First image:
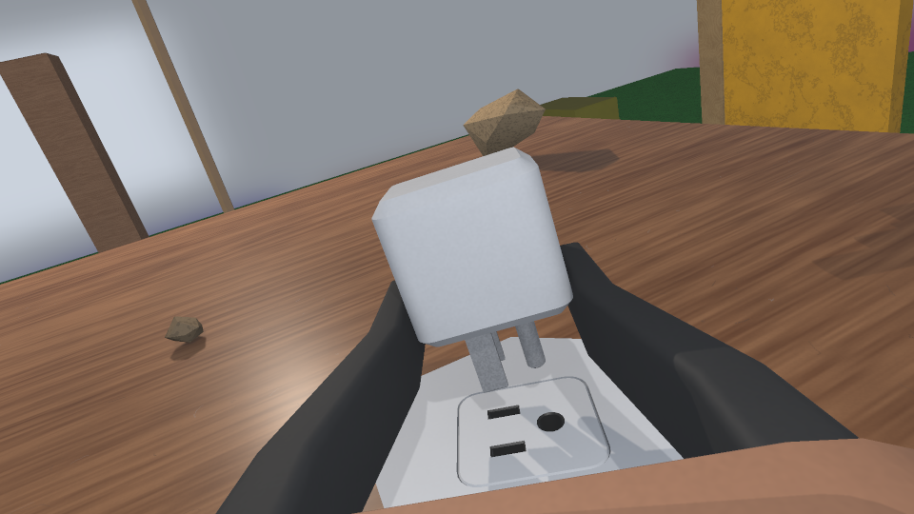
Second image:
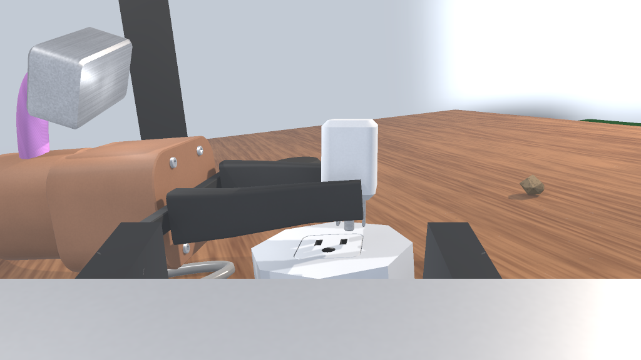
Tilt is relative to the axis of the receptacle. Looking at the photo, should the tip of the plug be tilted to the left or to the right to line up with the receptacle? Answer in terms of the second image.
To the right.
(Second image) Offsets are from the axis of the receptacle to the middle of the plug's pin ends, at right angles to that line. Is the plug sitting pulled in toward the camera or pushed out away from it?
Pulled in toward the camera, 1.1 mm.
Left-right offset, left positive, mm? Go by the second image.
-10.6 mm
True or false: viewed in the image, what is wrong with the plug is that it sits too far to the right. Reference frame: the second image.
True
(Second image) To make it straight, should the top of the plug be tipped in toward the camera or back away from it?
It should be tipped 4 degrees in toward the camera.
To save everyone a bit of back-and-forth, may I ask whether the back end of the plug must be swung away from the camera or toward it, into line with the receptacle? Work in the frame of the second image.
Toward
